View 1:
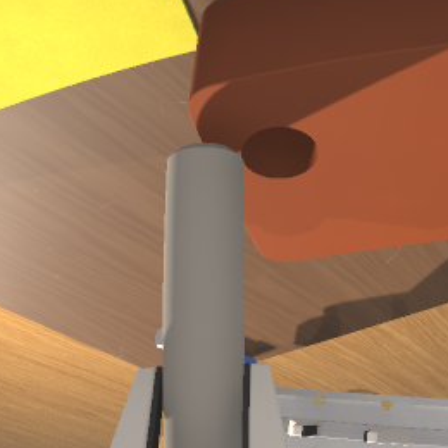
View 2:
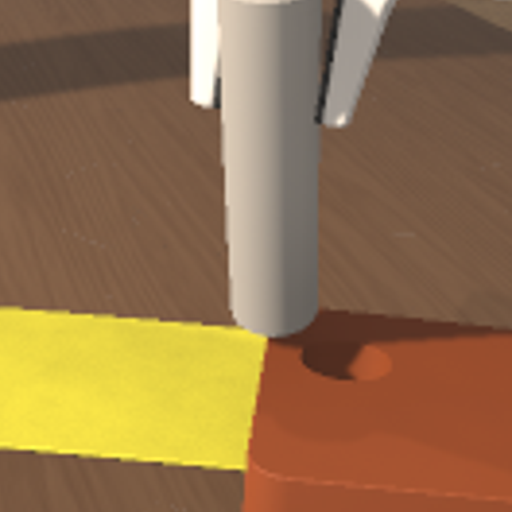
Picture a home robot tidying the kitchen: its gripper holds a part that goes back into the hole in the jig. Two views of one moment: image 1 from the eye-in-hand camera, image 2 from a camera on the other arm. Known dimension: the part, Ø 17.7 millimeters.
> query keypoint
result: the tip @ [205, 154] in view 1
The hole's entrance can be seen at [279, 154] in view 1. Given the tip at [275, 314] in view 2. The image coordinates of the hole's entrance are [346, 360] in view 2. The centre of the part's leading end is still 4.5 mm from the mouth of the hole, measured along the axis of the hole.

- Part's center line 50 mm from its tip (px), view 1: [203, 373]
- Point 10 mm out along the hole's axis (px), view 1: [280, 185]
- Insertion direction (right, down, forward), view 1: [-0.03, -0.89, 0.45]
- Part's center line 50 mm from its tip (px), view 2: [270, 110]
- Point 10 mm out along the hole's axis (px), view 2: [351, 314]
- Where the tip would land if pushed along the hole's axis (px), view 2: [273, 334]
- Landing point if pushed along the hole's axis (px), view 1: [206, 141]

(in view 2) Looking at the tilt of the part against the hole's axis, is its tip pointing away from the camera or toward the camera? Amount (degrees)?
Away, 19°

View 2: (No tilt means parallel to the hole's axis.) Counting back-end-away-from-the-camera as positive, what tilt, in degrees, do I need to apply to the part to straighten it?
19 degrees

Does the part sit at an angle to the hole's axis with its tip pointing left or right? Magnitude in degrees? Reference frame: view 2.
Right, 4°

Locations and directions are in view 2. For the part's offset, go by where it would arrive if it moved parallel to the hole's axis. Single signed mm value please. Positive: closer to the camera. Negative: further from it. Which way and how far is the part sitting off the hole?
-9.1
